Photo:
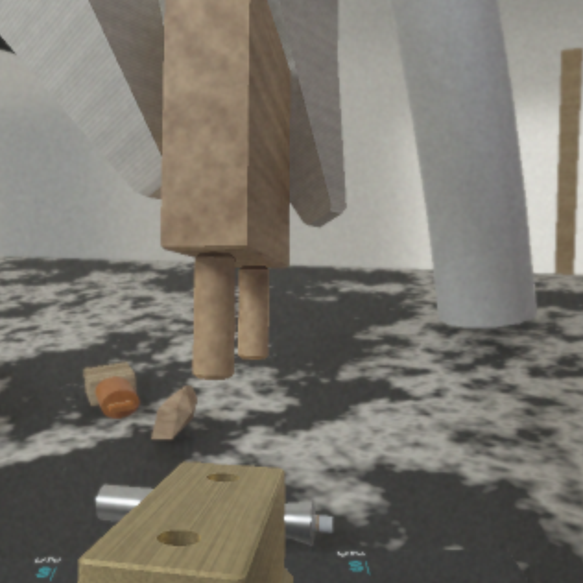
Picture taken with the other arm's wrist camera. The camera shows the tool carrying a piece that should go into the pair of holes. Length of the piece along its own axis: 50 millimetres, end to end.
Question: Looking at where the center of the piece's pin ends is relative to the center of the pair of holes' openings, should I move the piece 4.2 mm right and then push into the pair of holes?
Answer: Not yet. That move goes the wrong way. Move the piece 4.2 mm left. Then guide it straight in.
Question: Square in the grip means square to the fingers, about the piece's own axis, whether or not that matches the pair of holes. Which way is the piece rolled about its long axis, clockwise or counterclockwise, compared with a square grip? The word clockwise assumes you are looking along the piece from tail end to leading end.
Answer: counterclockwise
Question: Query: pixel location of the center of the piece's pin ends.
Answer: [236, 366]
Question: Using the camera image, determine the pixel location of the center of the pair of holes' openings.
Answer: [204, 503]
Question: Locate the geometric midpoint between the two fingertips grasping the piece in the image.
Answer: [259, 206]
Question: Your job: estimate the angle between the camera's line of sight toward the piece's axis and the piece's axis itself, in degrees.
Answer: 84°
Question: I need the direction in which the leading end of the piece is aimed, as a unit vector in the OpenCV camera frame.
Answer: [-0.01, 1.00, -0.06]
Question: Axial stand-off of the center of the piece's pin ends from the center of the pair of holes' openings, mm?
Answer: 19.3 mm
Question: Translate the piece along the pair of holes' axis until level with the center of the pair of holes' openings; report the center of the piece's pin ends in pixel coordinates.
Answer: [234, 504]
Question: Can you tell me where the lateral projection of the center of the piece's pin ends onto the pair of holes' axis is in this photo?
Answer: [206, 366]
